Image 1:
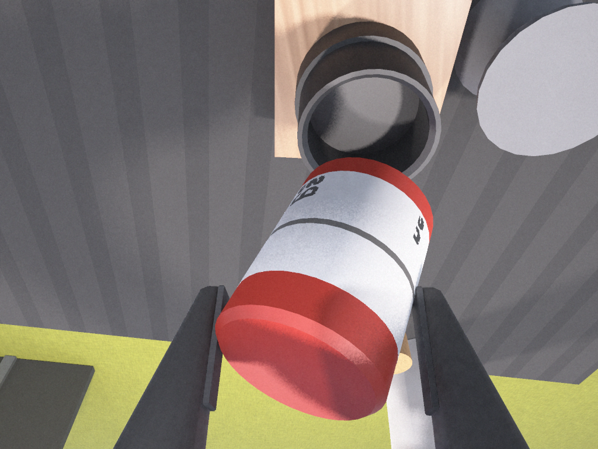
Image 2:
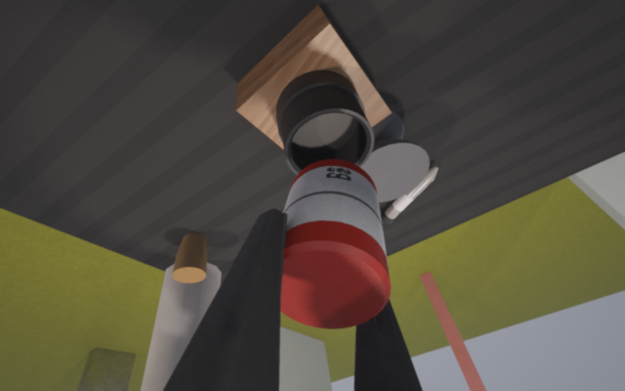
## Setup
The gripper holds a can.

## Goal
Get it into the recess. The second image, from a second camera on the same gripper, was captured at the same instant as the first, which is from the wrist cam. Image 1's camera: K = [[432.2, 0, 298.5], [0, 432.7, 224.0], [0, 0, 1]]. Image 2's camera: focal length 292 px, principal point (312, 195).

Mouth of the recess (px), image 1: (368, 138)
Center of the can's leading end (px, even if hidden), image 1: (365, 210)
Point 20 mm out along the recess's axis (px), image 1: (372, 169)
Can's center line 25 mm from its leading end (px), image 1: (340, 266)
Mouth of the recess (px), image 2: (329, 149)
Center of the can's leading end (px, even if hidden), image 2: (333, 196)
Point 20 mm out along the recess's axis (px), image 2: (337, 172)
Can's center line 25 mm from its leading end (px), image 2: (330, 228)
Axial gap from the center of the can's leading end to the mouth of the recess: 37.0 mm
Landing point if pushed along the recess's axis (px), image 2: (320, 150)
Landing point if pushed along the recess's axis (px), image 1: (357, 147)

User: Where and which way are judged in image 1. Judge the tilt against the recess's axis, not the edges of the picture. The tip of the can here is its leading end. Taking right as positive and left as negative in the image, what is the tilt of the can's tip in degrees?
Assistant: 20°

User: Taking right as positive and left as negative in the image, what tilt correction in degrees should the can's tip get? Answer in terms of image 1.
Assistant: -20°

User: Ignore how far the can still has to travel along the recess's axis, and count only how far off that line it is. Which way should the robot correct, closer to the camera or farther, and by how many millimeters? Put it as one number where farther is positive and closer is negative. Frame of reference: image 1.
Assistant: -3.3 mm

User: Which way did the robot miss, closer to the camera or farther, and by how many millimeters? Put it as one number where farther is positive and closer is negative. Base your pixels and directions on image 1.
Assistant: +3.3 mm

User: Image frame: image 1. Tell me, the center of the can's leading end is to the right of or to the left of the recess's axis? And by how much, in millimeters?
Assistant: 4.3 mm left

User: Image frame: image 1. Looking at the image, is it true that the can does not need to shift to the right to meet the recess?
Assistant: No
